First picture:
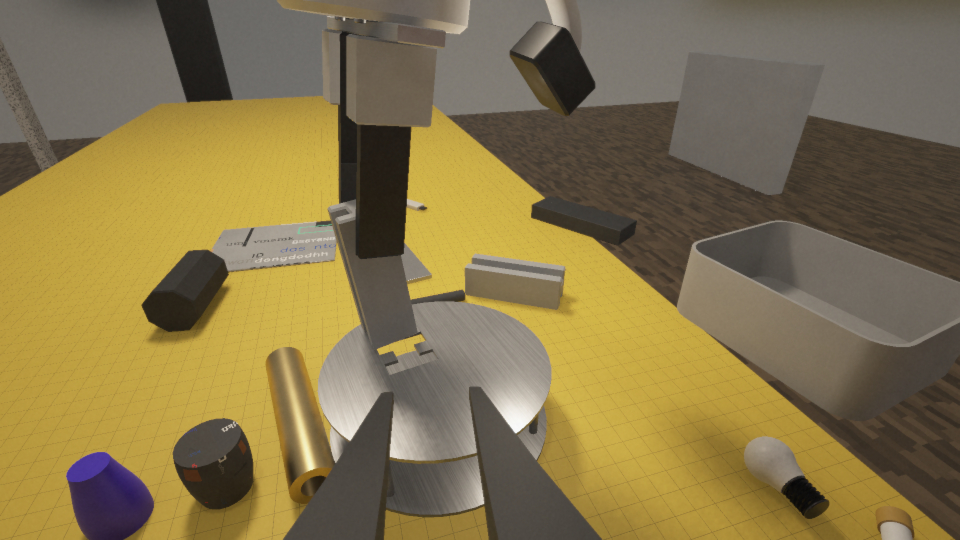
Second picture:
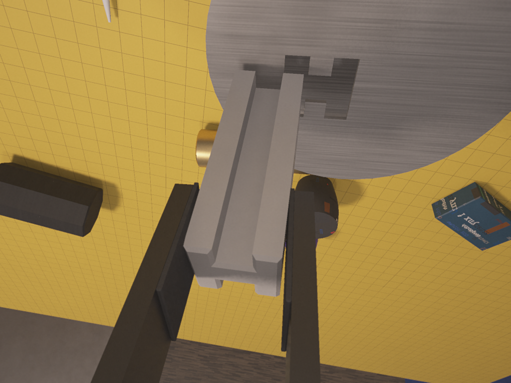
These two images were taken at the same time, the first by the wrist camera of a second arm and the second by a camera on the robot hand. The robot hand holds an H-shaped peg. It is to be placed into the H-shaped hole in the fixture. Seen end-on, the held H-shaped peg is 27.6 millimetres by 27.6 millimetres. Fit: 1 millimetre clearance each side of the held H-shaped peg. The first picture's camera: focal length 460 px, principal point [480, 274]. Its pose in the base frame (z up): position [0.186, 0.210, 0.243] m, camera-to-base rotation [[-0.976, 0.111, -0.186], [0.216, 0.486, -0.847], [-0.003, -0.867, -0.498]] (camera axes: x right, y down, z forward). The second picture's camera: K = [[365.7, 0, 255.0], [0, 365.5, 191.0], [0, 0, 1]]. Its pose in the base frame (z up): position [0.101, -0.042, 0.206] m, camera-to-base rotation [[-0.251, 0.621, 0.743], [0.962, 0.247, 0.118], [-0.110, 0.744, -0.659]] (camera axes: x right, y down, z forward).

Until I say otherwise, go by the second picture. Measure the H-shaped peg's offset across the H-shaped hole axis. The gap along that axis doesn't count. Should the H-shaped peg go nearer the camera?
Yes

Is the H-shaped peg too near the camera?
No
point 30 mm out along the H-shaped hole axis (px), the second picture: [317, 134]
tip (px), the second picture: [269, 97]
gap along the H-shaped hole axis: 3.0 mm
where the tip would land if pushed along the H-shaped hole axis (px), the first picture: [390, 335]

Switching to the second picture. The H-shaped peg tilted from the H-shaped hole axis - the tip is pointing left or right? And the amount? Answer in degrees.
right, 2.3°

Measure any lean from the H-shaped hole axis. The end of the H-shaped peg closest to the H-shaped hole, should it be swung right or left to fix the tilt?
It should be swung left.

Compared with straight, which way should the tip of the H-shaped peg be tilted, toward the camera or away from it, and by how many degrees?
Away from the camera, 5.3°

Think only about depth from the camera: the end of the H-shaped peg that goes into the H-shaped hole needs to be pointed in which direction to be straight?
Away from the camera
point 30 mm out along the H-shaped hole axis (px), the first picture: [401, 310]

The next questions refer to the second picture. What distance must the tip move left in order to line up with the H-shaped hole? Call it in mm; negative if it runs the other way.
-20.3
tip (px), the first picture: [389, 331]
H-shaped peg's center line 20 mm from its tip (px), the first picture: [382, 304]
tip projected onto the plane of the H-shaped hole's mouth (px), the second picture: [270, 93]
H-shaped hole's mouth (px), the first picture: [406, 351]
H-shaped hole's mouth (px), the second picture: [317, 89]

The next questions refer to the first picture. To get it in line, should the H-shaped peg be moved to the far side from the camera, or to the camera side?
To the camera side, 18.7 mm.

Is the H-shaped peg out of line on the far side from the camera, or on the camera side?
On the far side from the camera, 18.7 mm.
